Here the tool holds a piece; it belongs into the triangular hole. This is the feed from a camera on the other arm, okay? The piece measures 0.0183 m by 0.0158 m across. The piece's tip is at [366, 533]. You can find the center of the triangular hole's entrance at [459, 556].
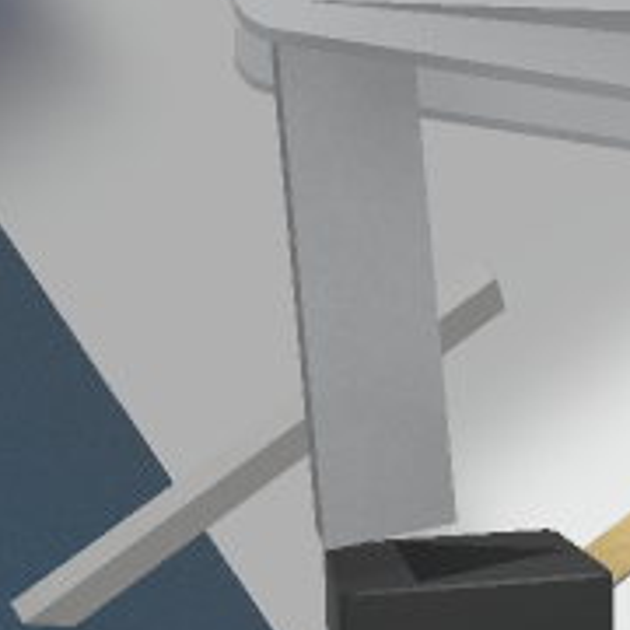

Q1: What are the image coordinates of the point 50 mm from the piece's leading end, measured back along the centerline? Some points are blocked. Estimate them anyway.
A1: [326, 97]
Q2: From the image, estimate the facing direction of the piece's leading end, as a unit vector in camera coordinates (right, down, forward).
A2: [0.09, 1.00, 0.03]
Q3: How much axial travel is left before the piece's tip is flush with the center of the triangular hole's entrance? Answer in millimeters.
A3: 3 mm
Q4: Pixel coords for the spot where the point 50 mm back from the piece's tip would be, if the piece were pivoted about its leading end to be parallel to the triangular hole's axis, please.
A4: [352, 91]
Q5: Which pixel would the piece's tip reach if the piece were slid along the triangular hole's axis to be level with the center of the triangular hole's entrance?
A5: [367, 561]
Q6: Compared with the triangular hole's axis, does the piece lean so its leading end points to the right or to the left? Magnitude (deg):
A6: right, 4°
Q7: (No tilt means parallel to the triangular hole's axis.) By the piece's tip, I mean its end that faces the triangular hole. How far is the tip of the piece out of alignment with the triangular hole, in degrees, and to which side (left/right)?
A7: 4 degrees, right
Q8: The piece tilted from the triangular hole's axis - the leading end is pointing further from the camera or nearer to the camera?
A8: nearer
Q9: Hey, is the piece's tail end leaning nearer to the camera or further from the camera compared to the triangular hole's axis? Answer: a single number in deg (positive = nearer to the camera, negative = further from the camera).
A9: -3
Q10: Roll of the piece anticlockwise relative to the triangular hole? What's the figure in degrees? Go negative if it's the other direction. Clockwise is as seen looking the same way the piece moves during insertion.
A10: 0
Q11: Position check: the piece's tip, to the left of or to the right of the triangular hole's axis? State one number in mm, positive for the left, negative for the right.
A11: 11
